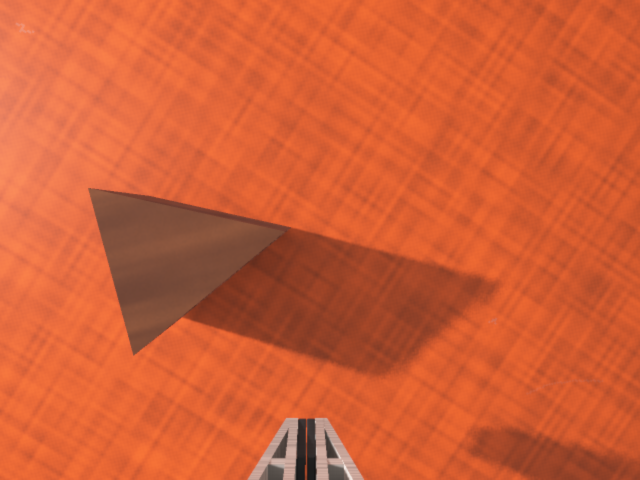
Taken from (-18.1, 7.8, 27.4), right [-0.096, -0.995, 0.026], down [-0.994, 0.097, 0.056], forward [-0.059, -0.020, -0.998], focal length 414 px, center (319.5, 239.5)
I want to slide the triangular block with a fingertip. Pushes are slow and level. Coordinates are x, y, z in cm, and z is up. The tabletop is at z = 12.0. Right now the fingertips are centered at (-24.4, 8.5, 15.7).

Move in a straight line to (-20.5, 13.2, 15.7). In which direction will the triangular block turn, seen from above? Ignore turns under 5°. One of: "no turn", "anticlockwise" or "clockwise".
clockwise

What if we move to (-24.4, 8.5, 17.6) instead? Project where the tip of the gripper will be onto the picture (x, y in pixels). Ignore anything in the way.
(305, 475)

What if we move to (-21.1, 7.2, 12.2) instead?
(334, 294)

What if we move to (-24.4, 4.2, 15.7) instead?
(452, 418)

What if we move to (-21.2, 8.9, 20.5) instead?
(264, 403)
